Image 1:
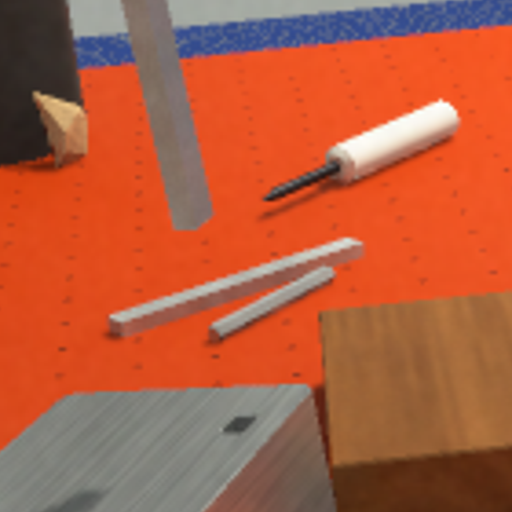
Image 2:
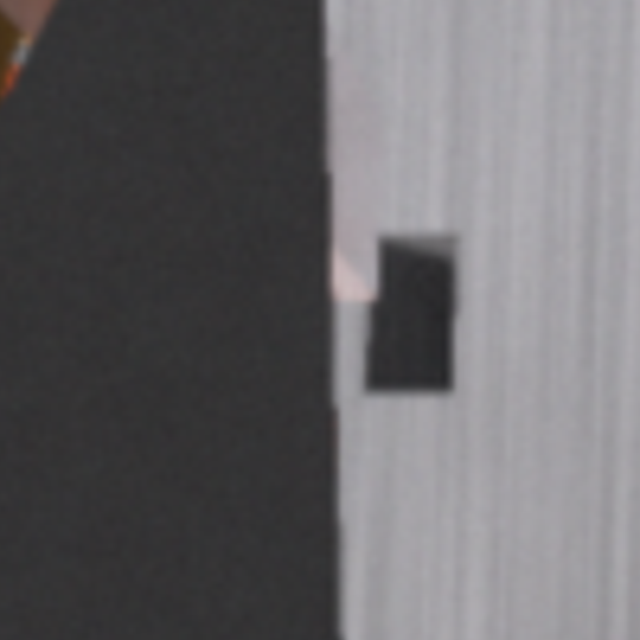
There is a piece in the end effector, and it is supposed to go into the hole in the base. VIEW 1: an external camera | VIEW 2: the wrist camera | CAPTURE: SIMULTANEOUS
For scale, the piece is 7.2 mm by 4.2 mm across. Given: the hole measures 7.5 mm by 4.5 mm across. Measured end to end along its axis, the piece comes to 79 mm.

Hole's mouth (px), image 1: (238, 423)
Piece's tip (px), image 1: (194, 223)
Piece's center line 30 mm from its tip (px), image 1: (153, 42)
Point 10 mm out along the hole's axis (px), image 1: (226, 369)
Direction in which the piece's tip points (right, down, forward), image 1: [0.14, 0.89, 0.43]
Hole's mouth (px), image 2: (411, 312)
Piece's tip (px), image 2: (331, 209)
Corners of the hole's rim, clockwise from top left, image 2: (371, 234), (459, 234), (452, 392), (363, 392)
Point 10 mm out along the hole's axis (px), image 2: (392, 287)
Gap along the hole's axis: 36.1 mm
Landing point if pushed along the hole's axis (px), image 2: (411, 312)
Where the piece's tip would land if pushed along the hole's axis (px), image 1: (238, 423)
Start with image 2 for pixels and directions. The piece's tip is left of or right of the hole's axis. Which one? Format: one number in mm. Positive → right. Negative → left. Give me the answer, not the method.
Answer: 0.0
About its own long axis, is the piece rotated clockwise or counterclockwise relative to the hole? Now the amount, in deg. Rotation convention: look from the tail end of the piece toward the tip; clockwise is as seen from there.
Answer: 0°
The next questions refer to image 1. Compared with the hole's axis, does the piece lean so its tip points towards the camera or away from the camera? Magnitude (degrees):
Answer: 0°
